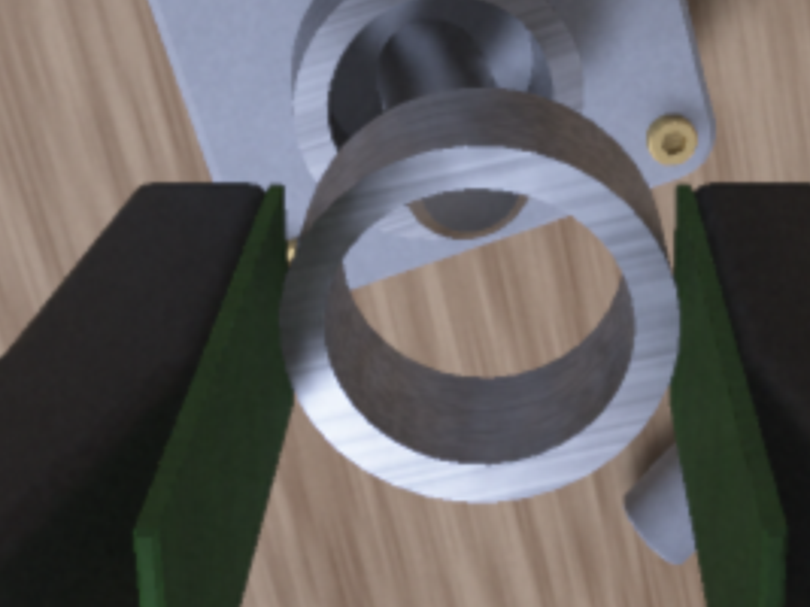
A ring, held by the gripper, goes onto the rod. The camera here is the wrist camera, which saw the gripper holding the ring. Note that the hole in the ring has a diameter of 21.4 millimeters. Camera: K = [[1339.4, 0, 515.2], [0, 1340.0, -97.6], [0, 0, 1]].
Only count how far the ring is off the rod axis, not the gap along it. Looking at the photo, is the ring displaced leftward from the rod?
Yes
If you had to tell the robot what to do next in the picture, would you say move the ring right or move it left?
I'd say move it right.
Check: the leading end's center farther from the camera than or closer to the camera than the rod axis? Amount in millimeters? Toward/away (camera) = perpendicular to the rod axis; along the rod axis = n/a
2.3 mm farther
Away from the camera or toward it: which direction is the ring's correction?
Toward the camera.
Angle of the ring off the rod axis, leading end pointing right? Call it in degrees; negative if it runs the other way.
+11
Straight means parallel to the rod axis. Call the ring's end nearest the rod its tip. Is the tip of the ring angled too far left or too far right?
Too far right
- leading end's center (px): (483, 253)
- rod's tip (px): (471, 185)
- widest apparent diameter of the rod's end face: 102 px
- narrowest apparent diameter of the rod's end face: 92 px
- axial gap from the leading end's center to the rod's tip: 6.9 mm
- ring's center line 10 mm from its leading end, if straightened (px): (506, 321)
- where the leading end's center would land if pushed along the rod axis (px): (469, 214)
